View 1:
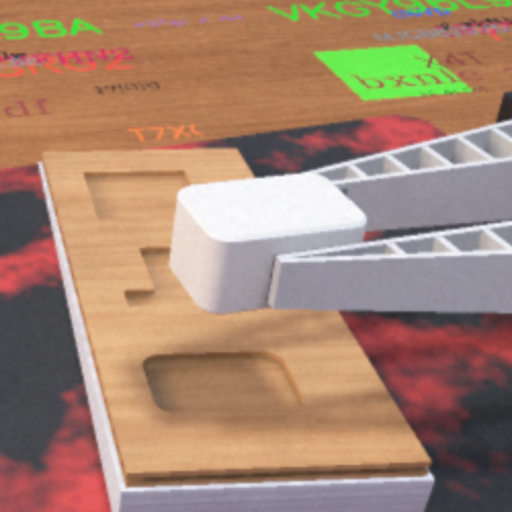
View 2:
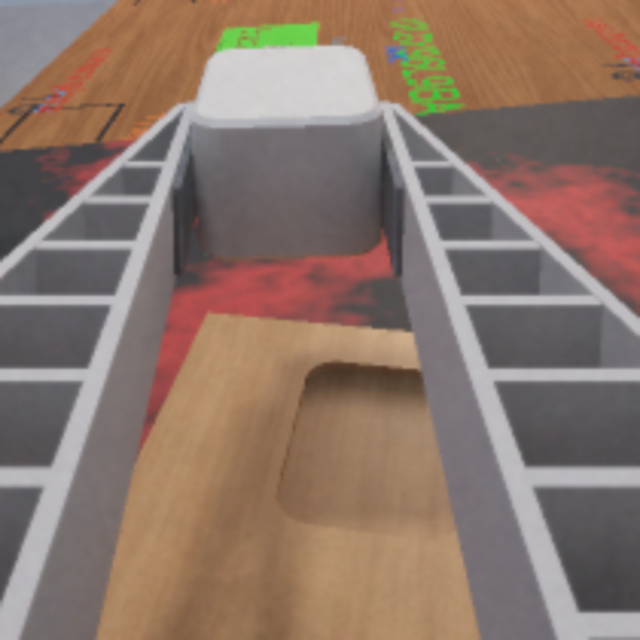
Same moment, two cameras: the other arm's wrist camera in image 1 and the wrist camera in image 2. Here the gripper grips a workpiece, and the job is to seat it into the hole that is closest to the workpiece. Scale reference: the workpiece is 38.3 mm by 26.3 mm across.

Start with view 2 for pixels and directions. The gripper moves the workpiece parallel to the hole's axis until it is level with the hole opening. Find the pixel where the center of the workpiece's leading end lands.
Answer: (289, 429)
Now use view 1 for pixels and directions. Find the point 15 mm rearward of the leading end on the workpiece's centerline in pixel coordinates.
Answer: (267, 223)
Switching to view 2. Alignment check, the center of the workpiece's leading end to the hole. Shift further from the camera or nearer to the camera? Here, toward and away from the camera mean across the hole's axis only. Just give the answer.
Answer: Nearer
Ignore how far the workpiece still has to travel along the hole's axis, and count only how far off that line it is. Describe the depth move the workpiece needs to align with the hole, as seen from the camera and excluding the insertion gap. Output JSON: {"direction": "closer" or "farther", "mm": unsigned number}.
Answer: {"direction": "closer", "mm": 1.4}
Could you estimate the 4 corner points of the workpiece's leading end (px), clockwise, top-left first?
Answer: (220, 161), (359, 157), (379, 256), (201, 261)
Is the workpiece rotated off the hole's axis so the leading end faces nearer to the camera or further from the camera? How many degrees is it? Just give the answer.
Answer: Nearer, 0.2 degrees
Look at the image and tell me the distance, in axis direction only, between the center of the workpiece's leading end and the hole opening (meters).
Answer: 0.0397 m
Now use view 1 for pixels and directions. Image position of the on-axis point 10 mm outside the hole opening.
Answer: (225, 350)
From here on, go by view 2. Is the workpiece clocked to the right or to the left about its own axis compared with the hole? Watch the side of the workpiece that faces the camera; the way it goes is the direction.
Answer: Right
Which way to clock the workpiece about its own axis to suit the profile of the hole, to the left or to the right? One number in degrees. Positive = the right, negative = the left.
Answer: -9.9
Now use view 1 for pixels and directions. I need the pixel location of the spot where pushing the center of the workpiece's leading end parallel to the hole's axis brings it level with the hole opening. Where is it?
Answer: (235, 412)
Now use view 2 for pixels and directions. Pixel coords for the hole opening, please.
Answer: (377, 438)
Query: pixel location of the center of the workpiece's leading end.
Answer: (289, 202)
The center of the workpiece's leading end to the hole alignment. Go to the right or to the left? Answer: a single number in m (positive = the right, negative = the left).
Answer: 0.0142
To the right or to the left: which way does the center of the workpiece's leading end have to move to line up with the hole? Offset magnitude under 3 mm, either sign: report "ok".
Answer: Right
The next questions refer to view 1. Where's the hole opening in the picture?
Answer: (221, 381)
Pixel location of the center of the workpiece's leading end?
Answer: (257, 279)
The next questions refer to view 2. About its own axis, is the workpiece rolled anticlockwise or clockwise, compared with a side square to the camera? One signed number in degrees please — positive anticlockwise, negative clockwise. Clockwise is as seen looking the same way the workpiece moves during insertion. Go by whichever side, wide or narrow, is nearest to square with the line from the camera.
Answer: -0.7
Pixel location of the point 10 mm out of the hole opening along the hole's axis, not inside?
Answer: (378, 382)
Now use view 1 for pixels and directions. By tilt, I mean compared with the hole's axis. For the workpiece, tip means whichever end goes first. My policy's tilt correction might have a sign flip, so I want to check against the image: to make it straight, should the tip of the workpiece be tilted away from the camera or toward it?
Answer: The tip should be tilted toward the camera.
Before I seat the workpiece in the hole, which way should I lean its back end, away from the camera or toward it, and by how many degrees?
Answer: Away from the camera, by 1.7 degrees.
